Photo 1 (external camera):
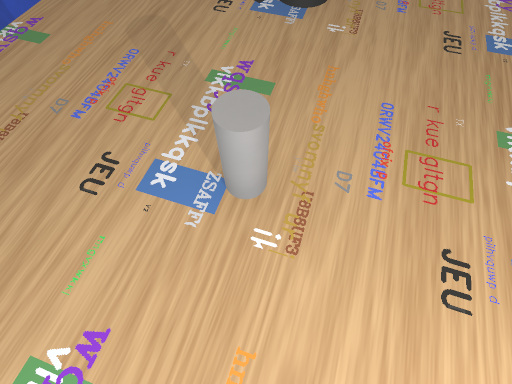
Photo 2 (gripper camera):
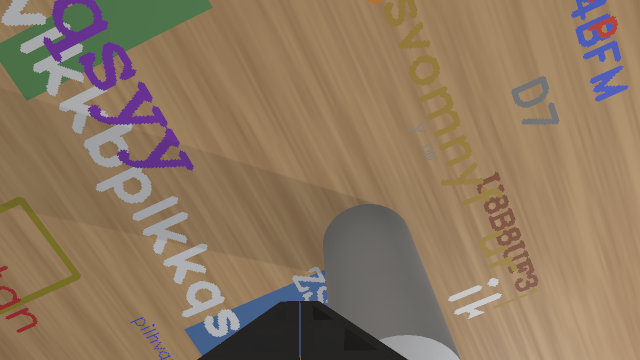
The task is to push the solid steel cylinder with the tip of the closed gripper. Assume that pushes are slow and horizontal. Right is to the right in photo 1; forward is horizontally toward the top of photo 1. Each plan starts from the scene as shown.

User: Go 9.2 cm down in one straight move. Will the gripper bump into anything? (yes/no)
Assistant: no

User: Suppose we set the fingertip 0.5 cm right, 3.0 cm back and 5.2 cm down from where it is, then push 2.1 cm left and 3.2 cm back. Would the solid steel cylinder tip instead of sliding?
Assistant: Yes

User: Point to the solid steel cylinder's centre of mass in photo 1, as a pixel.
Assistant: [243, 151]
